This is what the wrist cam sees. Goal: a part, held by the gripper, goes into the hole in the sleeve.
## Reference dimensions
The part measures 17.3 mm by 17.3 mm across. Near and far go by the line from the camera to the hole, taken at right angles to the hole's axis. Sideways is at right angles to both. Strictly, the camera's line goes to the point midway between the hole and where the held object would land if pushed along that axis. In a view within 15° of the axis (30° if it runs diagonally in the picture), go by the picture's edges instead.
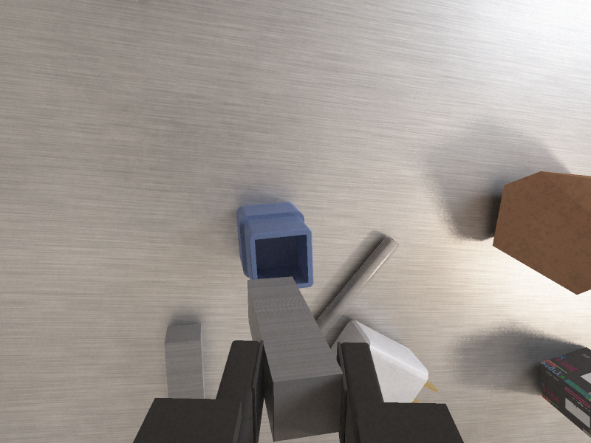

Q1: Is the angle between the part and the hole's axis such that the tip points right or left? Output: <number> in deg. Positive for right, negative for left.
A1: 0

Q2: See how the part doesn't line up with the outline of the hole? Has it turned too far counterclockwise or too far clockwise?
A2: clockwise

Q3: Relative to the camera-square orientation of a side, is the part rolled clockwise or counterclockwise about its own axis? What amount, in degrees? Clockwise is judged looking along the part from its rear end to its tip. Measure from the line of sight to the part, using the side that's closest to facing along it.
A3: 17 degrees clockwise

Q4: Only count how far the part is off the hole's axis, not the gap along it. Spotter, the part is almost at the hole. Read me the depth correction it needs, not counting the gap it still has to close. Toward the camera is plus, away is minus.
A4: +7 mm

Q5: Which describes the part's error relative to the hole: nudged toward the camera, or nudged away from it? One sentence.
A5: It's nudged away from the camera.

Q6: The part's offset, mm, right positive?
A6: -10 mm

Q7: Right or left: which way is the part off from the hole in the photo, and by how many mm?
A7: Left, 10 mm

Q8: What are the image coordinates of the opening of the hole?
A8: [282, 261]

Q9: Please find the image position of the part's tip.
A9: [270, 298]

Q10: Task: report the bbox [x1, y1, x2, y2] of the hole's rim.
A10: [254, 234, 308, 288]

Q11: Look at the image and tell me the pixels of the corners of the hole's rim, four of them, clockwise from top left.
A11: [254, 239], [306, 234], [308, 282], [258, 288]

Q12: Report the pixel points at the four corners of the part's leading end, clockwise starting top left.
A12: [247, 279], [292, 276], [292, 317], [248, 321]

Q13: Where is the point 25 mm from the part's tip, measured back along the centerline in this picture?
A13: [281, 330]

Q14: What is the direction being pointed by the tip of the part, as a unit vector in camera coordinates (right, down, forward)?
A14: [-0.20, -0.25, 0.95]

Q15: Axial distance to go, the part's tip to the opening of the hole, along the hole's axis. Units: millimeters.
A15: 14 mm

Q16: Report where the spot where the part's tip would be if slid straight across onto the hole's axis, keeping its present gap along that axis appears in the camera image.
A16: [288, 273]

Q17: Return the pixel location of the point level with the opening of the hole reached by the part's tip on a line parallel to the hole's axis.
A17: [265, 284]
